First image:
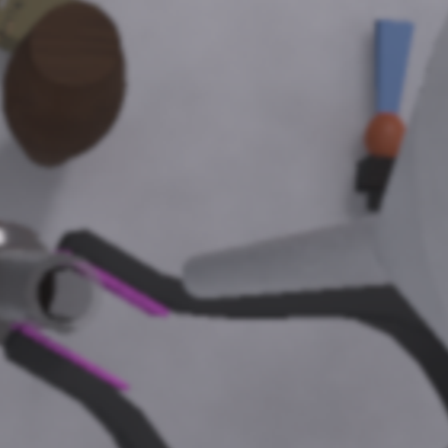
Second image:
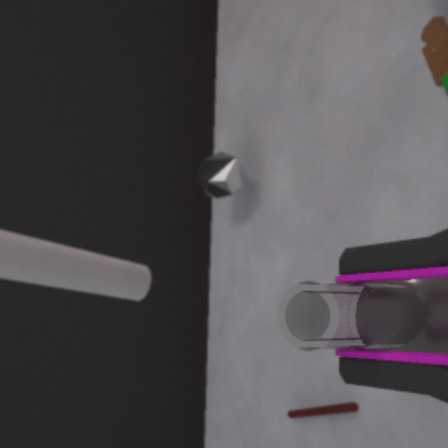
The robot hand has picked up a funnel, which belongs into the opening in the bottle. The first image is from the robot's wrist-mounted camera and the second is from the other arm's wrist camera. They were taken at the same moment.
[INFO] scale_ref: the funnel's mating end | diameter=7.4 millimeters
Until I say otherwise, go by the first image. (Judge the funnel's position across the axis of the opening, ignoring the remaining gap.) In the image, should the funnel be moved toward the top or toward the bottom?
Bottom
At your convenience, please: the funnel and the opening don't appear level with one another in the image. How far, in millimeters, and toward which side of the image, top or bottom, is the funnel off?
Toward the top, 5.2 mm
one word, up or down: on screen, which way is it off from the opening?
up
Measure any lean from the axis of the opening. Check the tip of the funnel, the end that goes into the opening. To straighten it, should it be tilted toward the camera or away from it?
Away from it
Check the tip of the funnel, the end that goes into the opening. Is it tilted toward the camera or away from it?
Toward the camera
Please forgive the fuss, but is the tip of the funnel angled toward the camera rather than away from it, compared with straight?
Yes
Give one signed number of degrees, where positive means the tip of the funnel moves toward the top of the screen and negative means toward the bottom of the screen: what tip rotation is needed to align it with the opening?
8
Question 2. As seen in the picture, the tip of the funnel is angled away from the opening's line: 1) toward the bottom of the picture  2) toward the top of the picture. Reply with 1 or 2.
1
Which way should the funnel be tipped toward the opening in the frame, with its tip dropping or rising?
rising
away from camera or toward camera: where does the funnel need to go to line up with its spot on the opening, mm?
toward camera, 1.9 mm
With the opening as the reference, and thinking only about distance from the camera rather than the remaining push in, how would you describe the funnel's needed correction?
Closer to the camera
